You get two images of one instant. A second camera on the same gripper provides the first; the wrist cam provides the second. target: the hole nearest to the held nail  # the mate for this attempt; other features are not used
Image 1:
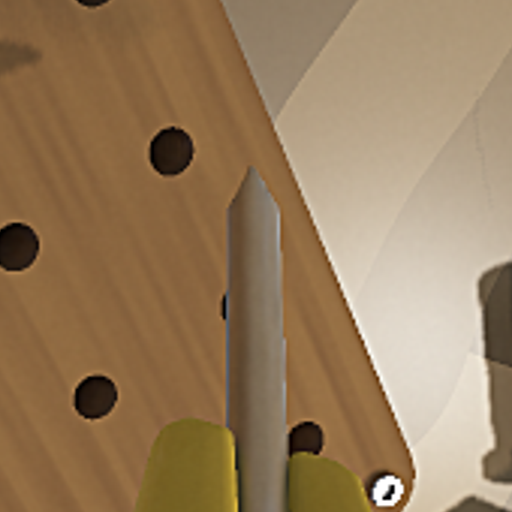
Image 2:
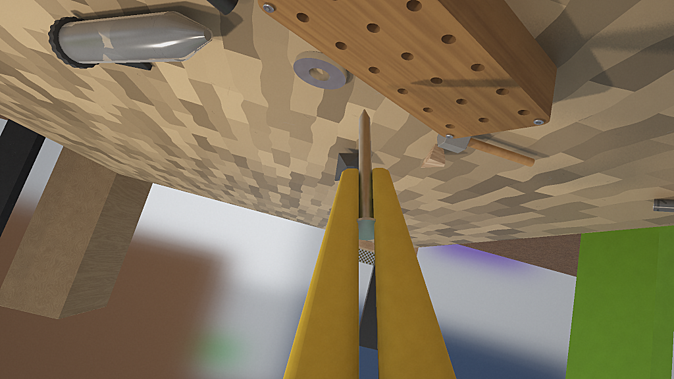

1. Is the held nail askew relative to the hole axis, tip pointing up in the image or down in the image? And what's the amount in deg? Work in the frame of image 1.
30.7 deg up
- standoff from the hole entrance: 20.7 mm
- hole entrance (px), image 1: (171, 151)
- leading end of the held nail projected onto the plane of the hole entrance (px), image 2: (374, 72)
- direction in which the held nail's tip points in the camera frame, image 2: [0.04, -0.73, 0.68]
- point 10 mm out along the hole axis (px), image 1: (206, 167)
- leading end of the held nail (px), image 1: (252, 169)
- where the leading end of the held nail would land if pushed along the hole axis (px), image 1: (176, 137)
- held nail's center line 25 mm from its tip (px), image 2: (364, 142)
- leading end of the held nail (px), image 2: (364, 109)
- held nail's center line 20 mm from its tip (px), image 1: (254, 287)
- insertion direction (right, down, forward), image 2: [0.25, -0.95, 0.21]
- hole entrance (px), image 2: (374, 70)
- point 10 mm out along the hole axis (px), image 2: (369, 88)

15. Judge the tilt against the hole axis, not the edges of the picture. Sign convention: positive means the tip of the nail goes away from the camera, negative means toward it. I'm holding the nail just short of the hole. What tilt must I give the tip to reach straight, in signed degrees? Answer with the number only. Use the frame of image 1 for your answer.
-11.6

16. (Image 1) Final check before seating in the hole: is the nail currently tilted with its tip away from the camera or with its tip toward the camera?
It is tilted with its tip 11.6° away from the camera.
